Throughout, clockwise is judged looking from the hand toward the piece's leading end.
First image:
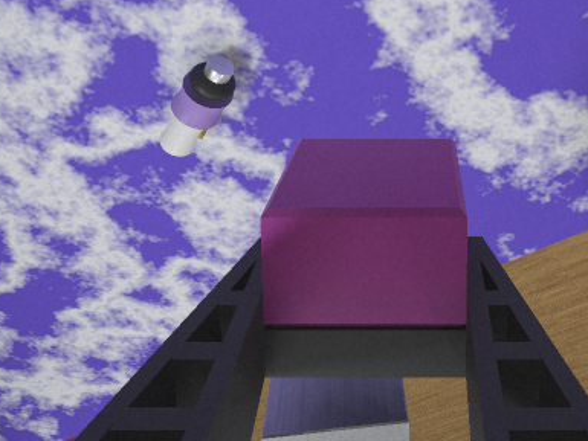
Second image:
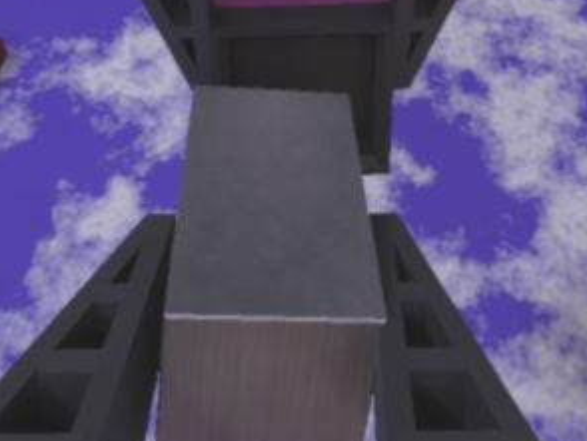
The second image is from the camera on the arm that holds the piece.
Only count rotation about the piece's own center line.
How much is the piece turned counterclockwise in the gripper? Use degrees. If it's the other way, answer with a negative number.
-7

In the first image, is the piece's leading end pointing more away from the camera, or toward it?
toward
